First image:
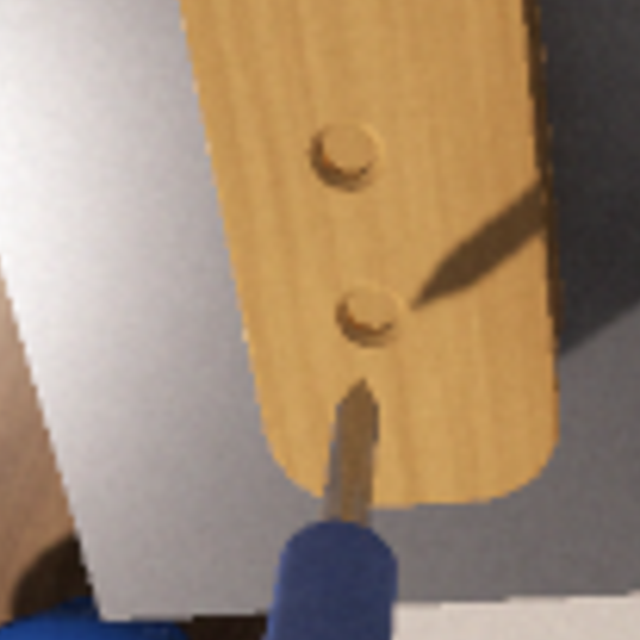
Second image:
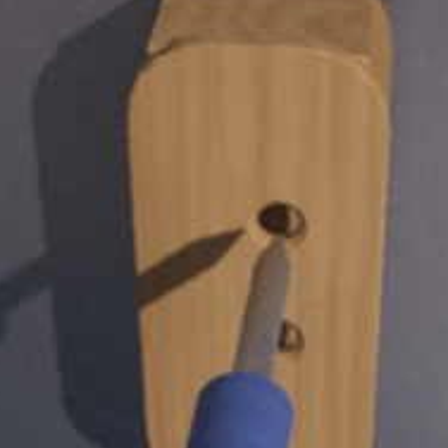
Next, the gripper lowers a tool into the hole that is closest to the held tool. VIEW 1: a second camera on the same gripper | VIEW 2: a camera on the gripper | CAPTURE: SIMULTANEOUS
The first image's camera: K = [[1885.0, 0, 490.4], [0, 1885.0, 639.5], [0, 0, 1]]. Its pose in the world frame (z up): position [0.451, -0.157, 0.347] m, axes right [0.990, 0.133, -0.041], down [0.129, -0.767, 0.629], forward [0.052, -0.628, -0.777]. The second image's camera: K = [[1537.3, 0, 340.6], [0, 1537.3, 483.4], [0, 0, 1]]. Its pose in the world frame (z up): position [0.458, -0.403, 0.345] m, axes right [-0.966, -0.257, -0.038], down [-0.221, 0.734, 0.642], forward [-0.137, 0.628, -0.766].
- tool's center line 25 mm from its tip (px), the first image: (348, 486)

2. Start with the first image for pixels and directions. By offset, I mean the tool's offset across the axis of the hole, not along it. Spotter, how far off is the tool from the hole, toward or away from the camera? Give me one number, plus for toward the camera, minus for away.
-3.9 mm
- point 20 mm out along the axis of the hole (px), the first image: (356, 399)
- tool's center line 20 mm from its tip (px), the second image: (263, 314)
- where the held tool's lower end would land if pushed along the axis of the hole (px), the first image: (368, 342)
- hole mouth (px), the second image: (277, 227)
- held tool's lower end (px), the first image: (362, 379)
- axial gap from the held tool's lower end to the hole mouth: 9.2 mm
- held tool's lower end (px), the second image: (278, 236)

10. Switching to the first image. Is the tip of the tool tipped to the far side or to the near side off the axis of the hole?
far side

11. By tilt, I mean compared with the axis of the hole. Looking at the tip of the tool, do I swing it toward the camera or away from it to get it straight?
Toward
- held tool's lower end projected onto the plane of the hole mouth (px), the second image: (283, 206)
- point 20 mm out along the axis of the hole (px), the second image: (267, 296)
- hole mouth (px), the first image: (371, 316)
